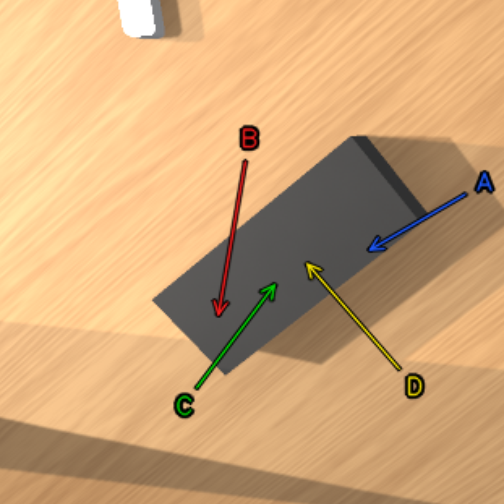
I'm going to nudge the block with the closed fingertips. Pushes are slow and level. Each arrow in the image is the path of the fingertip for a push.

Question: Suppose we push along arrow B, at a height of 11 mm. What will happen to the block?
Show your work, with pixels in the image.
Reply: The push goes from (245, 161) to (218, 314).
In the image, it goes mostly down.
The center of mass is at (296, 254).
The push's line passes left of the center of mass.
Pushing down, left of the center of mass, turns it counterclockwise.
Answer: It slides, and turns counterclockwise by about 25° (seen from above).
